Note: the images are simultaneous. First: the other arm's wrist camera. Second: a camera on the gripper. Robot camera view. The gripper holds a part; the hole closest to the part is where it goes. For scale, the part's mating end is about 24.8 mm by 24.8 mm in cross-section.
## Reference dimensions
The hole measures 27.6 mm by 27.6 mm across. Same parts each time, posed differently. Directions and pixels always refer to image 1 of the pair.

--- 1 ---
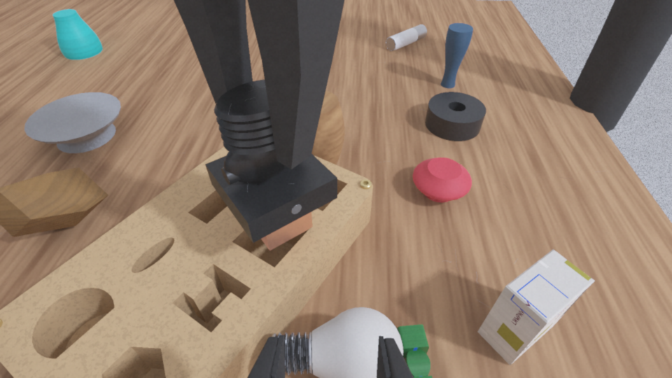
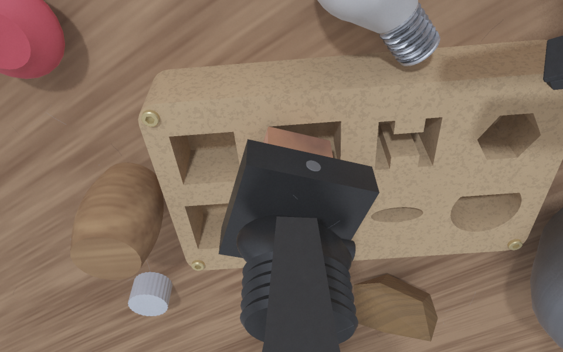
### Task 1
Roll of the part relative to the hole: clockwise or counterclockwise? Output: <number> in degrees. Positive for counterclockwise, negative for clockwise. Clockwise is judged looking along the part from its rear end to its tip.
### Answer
-20.6
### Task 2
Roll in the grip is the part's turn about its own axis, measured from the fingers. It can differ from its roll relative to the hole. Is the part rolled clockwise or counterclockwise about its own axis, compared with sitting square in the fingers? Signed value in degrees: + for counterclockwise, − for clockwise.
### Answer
-14.2
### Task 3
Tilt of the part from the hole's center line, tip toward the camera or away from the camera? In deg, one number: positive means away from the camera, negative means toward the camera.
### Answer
0.0
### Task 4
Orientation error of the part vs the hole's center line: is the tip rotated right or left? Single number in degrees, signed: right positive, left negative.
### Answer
0.0
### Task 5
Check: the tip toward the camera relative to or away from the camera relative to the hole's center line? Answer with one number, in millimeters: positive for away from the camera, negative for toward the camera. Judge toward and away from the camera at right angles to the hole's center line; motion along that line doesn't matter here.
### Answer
4.4
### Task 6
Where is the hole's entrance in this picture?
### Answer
[271, 235]
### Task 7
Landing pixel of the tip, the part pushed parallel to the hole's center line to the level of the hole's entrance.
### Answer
[279, 226]

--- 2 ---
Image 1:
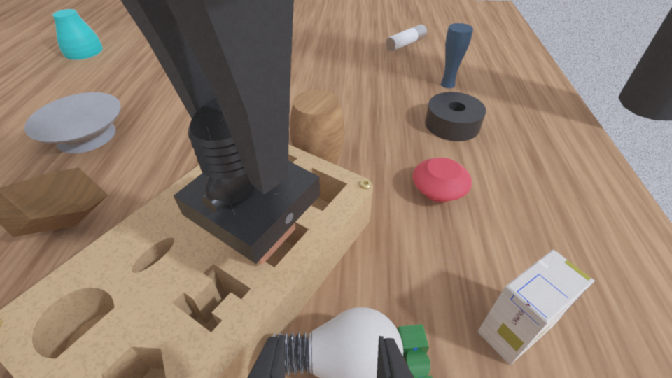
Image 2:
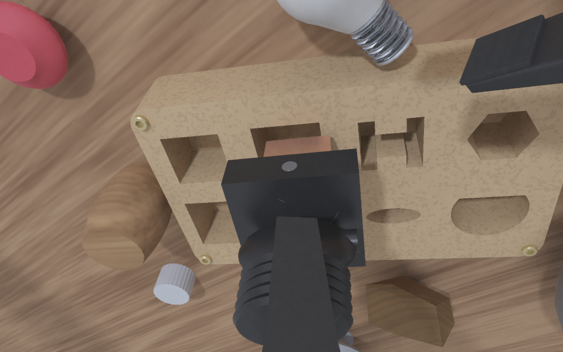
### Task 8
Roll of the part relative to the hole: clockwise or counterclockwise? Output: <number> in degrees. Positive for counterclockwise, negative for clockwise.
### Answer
-0.9
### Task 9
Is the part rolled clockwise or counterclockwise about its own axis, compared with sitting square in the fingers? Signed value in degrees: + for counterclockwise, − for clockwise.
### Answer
11.7
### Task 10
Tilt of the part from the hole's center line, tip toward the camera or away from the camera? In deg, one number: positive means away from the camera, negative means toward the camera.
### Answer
4.1
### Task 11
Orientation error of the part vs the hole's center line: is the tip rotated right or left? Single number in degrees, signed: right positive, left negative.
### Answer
-0.1
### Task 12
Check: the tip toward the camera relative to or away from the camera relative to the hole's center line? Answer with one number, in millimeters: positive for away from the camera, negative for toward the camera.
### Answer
-1.7
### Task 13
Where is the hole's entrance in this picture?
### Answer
[271, 235]
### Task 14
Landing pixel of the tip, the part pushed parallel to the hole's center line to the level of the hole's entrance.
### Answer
[261, 240]

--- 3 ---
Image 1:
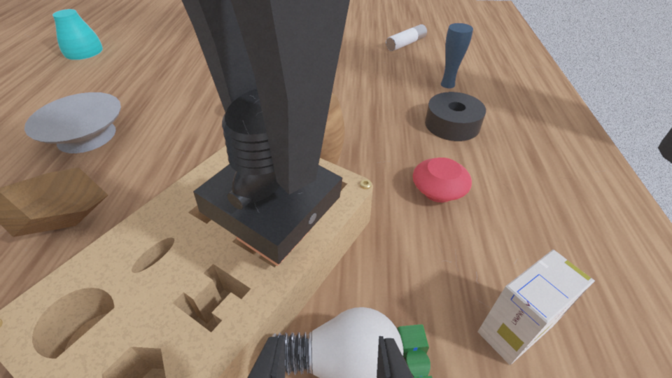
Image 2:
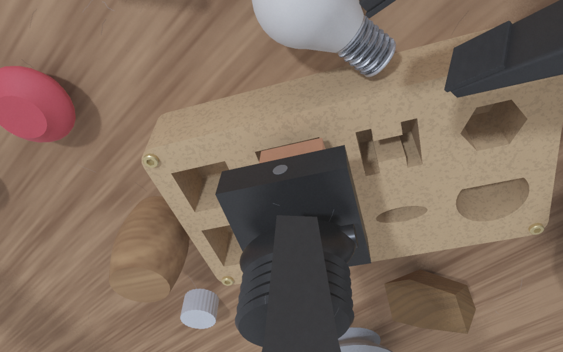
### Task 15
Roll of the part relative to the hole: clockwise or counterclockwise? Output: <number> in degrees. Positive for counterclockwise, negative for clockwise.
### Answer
-0.1
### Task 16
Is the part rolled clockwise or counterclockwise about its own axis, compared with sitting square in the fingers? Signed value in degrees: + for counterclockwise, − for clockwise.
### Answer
18.9
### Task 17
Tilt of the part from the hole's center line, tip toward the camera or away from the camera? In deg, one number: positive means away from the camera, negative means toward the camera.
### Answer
4.0
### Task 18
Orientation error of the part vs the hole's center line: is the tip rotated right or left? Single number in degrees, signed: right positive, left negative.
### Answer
-4.1
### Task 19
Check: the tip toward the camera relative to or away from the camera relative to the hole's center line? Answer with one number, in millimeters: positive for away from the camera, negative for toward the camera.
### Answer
-6.7
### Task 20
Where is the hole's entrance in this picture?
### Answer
[271, 235]
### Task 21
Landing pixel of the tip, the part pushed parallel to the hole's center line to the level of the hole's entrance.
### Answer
[276, 245]

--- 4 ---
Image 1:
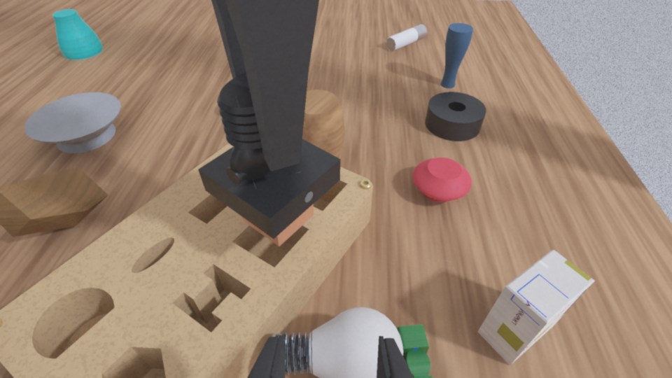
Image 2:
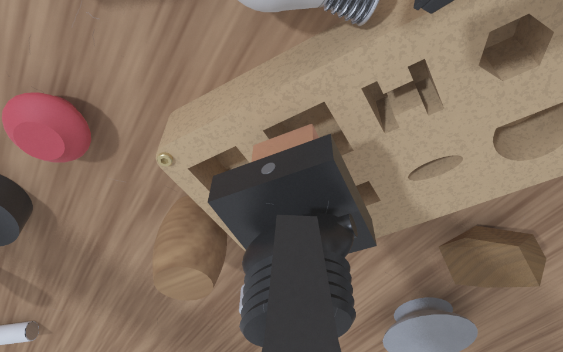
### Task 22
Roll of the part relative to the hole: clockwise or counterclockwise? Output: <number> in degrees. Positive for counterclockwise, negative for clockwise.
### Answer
-4.9
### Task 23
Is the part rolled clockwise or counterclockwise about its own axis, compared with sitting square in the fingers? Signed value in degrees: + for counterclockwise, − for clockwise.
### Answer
27.3
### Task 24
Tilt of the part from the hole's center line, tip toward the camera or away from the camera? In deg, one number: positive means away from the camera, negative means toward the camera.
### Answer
1.1
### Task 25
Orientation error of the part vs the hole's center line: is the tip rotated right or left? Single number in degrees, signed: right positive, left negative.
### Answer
-0.9
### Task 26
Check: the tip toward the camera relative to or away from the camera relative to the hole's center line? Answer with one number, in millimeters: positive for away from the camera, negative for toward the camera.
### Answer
2.7
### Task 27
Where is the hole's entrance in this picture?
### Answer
[271, 235]
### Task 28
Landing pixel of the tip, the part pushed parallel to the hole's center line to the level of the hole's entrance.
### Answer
[280, 229]

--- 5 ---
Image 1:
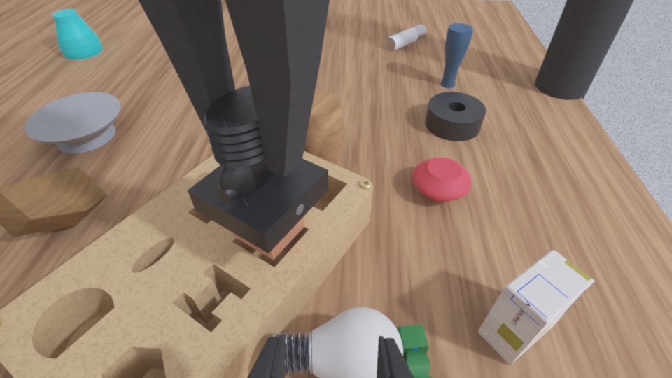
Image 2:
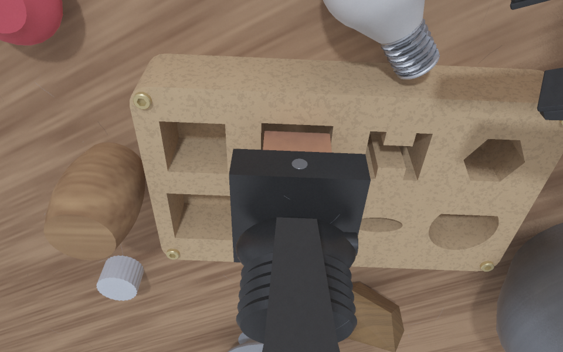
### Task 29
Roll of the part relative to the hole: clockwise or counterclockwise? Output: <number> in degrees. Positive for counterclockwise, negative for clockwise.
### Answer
0.0
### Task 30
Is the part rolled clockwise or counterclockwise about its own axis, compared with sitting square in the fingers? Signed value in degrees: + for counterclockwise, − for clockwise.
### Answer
0.0
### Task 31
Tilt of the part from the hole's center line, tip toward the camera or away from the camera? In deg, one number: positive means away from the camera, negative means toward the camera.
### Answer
0.0
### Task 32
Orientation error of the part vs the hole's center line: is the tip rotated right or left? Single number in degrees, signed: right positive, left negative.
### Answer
0.0
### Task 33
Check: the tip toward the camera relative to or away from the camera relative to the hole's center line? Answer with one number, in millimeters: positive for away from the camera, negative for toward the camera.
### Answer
0.0
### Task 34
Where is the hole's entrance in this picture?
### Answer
[271, 235]
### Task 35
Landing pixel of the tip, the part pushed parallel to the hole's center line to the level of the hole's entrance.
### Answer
[271, 235]
